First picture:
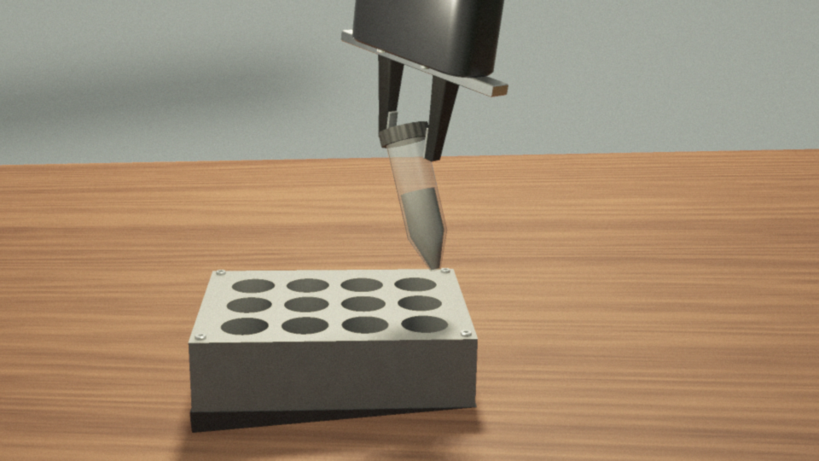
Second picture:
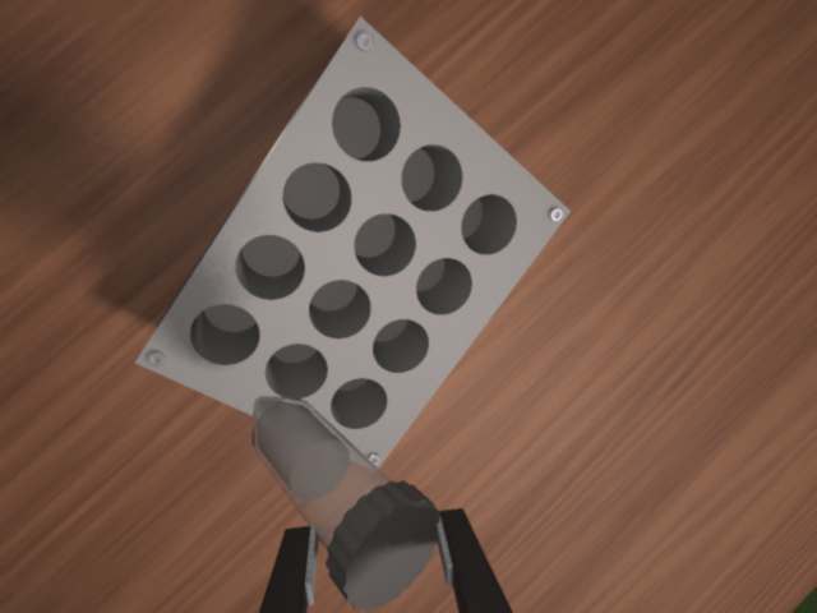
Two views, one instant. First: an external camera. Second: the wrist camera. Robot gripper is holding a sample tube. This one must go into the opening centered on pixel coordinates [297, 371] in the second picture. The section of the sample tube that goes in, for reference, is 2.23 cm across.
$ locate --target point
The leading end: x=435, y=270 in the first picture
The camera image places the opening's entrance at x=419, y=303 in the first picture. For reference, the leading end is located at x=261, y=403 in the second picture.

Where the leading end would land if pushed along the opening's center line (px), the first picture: x=434, y=310
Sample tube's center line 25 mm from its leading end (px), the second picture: x=291, y=437
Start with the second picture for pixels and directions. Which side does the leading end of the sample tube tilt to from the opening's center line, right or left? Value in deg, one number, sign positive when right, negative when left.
-23
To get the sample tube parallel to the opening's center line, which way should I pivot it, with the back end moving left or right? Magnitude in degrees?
23° left
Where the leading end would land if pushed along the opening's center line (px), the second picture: x=262, y=374
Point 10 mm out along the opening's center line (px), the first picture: x=420, y=286
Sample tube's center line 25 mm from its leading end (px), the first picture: x=425, y=225
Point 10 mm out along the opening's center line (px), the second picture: x=298, y=383
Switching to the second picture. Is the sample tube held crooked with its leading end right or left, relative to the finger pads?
Left
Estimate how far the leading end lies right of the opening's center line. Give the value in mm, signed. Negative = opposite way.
-13
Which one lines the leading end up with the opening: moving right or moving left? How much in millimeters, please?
13 mm right
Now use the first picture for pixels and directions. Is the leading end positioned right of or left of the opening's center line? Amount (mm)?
8 mm right
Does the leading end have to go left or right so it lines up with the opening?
Left
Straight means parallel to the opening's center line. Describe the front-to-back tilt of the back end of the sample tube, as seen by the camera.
Leaning away from the camera
